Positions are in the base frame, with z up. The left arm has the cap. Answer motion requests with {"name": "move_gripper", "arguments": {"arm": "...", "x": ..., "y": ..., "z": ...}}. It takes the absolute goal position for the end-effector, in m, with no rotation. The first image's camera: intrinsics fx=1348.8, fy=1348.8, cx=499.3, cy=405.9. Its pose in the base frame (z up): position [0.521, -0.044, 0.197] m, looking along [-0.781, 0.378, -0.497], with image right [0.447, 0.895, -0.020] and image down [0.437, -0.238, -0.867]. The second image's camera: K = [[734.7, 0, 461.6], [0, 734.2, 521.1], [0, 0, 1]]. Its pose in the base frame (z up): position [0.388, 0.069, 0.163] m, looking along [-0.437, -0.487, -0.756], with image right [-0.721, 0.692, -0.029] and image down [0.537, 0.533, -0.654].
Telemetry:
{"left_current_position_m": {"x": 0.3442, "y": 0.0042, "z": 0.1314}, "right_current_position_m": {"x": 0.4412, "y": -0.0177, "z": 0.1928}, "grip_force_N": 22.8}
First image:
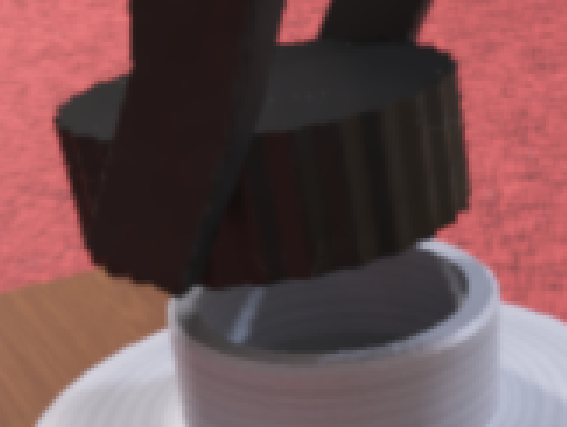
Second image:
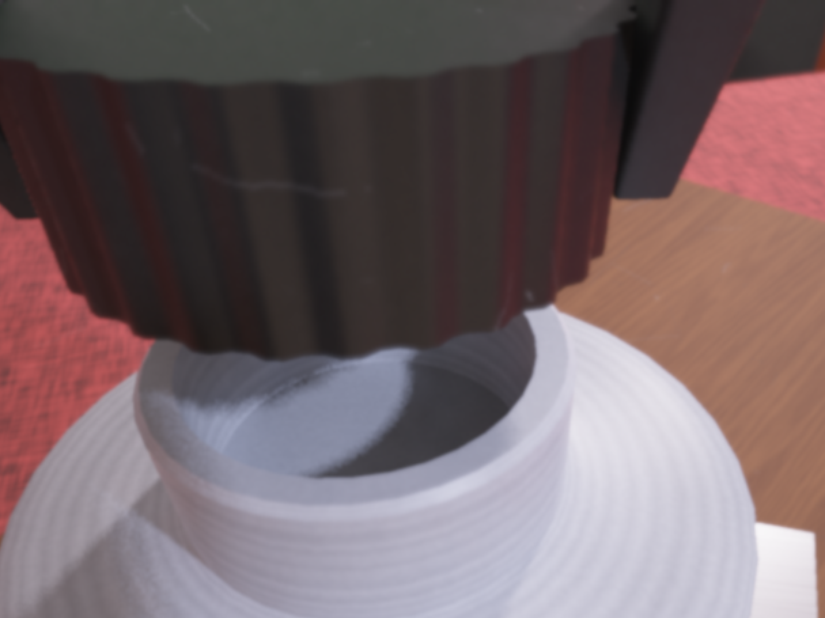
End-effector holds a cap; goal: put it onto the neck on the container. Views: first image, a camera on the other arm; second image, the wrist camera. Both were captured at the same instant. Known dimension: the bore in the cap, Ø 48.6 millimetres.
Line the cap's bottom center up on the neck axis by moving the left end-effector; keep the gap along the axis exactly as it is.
{"name": "move_gripper", "arguments": {"arm": "left", "x": 0.3486, "y": 0.0096, "z": 0.1314}}
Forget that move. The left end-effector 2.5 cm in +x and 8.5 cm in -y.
{"name": "move_gripper", "arguments": {"arm": "left", "x": 0.3692, "y": -0.0808, "z": 0.1314}}
